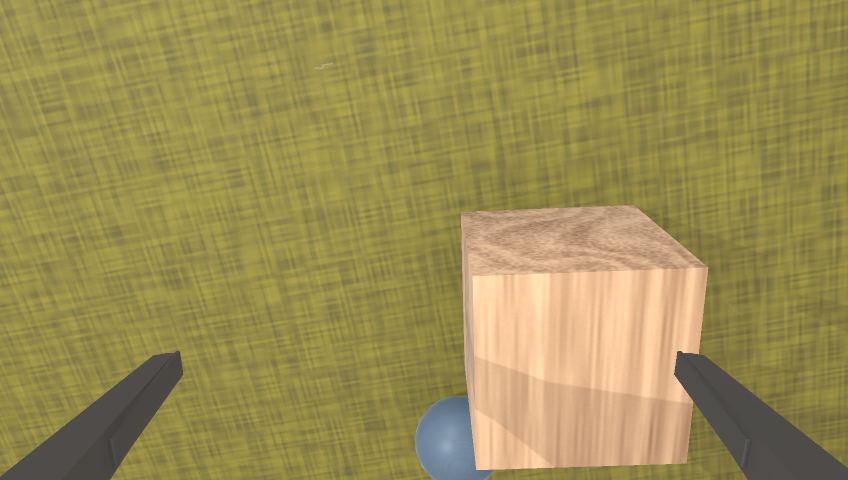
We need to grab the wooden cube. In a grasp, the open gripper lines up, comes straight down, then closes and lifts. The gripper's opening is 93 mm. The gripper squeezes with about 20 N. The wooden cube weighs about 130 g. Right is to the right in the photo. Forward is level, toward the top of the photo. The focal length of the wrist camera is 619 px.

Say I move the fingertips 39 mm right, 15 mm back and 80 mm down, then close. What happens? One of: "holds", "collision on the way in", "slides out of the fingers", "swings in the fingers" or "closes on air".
holds

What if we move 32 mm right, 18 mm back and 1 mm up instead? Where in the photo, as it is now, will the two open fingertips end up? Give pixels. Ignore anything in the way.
(355, 444) and (830, 445)

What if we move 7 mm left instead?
(146, 362) and (639, 362)
